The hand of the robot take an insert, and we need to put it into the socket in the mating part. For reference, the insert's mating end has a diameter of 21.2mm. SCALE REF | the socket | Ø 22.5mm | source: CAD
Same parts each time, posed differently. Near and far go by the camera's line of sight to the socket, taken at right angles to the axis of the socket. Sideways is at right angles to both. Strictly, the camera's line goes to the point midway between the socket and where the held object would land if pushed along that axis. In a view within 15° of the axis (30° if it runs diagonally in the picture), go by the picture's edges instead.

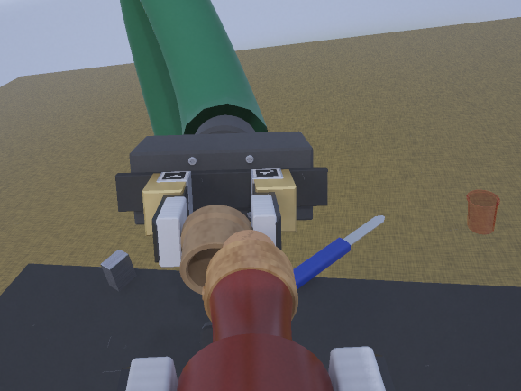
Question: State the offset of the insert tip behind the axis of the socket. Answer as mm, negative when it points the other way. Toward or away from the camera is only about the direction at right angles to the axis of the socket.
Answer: -12
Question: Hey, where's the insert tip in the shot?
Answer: (248, 252)

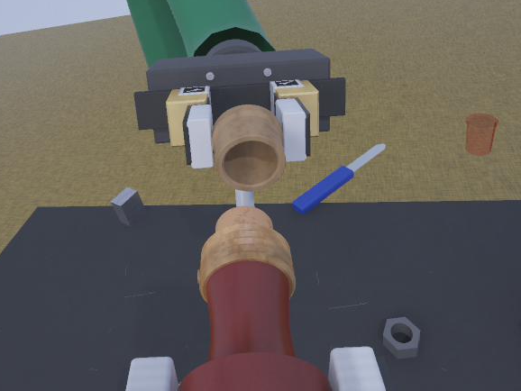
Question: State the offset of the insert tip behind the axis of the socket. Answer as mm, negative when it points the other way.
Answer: 9
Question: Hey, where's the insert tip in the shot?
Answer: (244, 226)

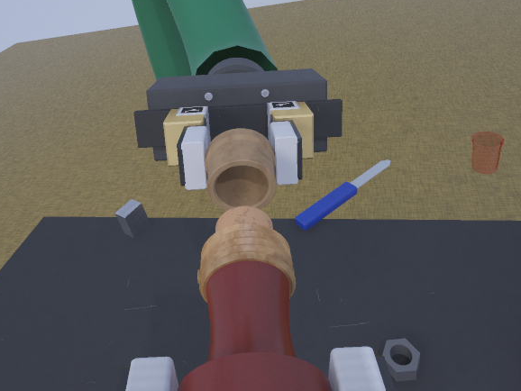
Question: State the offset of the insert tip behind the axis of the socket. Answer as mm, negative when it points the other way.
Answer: 0
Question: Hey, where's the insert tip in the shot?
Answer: (244, 226)

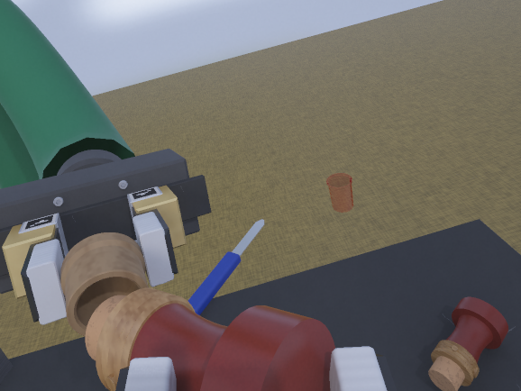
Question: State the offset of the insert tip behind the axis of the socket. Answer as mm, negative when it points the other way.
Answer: 2
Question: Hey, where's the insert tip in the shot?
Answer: (112, 327)

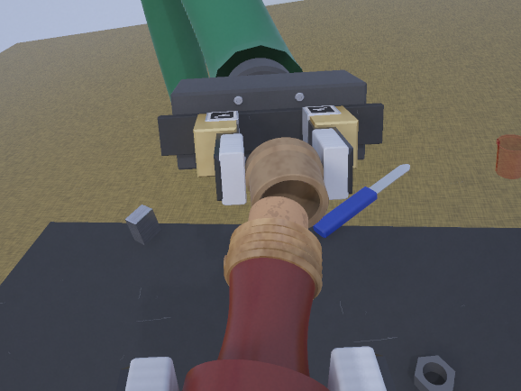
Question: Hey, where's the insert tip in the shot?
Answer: (278, 215)

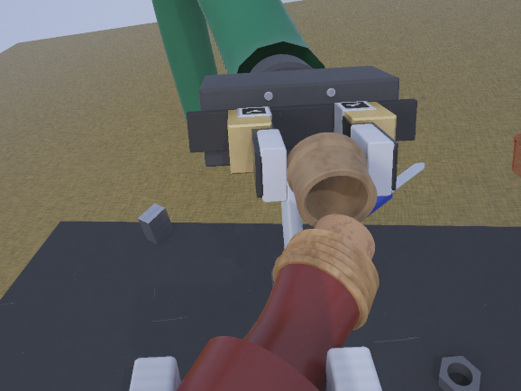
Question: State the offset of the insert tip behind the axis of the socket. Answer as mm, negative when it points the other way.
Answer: 8
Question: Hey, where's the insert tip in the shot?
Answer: (345, 237)

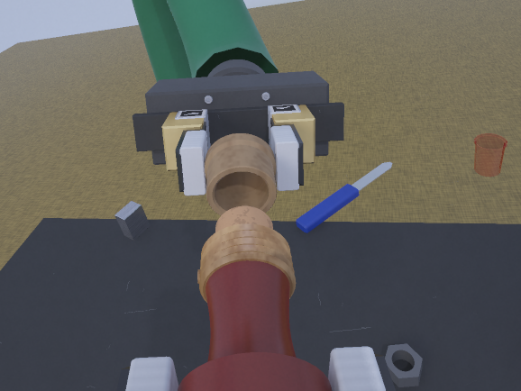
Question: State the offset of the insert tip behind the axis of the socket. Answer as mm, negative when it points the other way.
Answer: 0
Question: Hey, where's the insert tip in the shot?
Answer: (244, 226)

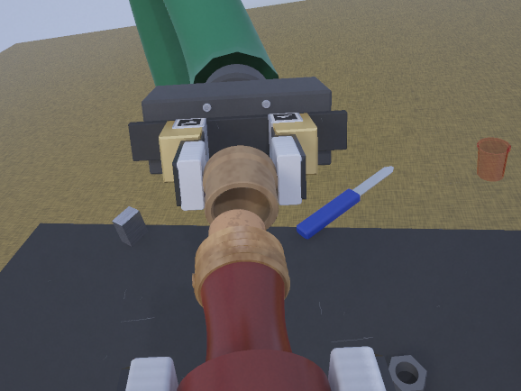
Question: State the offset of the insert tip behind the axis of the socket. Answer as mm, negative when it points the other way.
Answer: 1
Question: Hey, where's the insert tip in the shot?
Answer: (237, 230)
